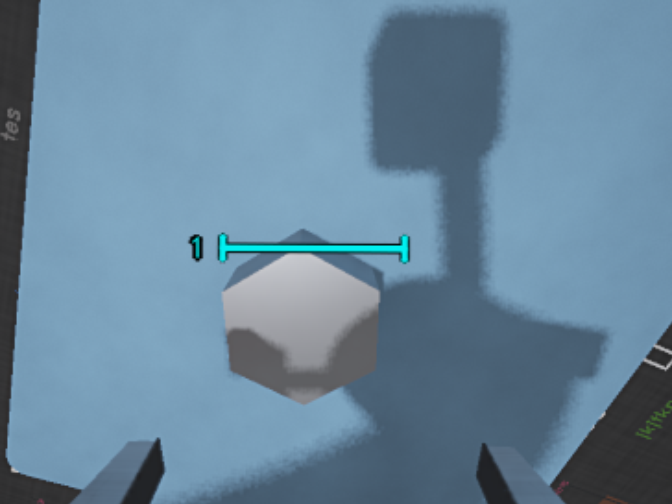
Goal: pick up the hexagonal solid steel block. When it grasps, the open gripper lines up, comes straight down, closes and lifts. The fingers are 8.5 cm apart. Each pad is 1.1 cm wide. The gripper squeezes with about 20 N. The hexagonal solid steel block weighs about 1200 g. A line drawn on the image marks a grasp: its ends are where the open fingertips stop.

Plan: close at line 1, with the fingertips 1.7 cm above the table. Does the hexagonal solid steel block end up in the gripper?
No.
